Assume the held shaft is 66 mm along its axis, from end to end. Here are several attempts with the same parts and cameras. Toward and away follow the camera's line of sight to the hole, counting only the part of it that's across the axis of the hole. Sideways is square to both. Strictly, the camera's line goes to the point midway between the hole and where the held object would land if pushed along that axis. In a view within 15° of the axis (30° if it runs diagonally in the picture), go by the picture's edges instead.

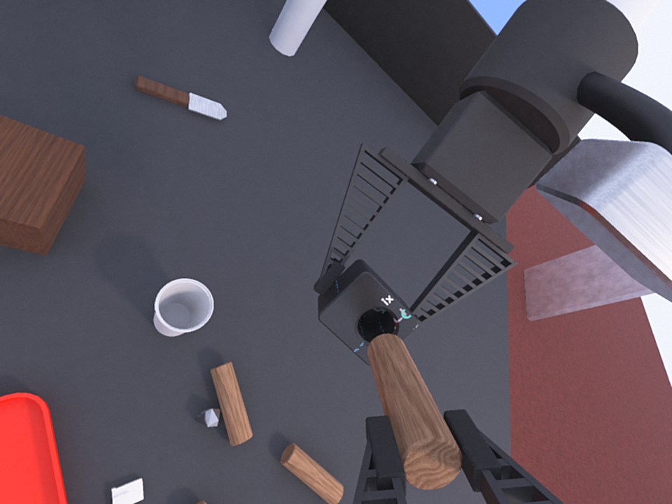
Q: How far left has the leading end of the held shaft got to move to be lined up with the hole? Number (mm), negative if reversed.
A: 0
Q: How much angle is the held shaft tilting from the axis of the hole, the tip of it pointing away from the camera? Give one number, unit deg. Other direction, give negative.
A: 0
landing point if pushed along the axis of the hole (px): [376, 327]

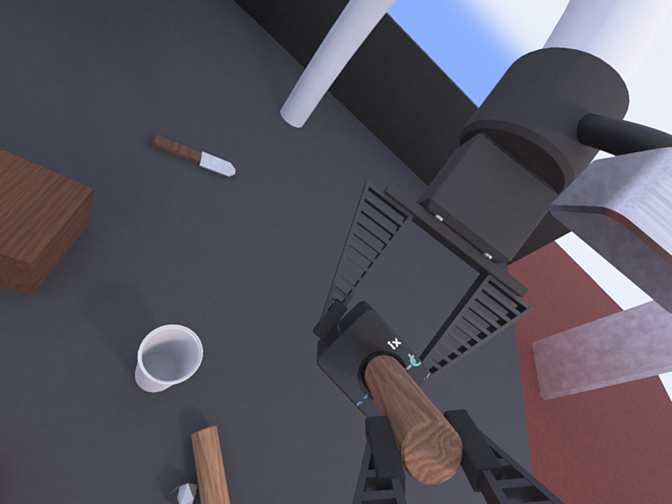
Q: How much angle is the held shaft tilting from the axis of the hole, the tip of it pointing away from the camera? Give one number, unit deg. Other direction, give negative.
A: 1
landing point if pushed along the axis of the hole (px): [382, 372]

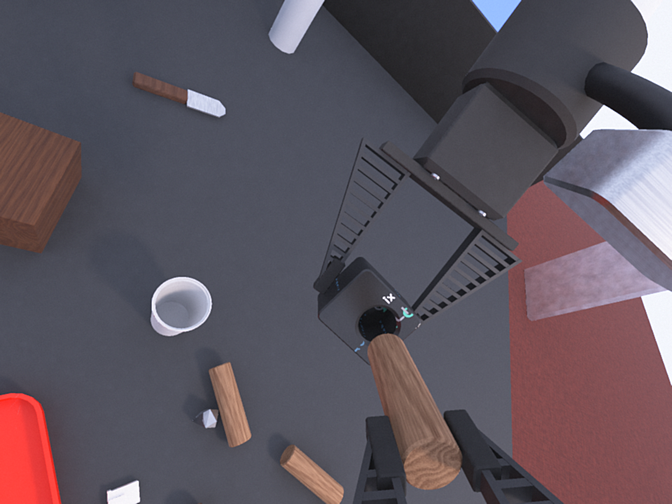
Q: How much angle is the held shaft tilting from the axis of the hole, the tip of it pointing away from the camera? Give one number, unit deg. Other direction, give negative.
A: 0
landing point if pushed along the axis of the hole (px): [378, 330]
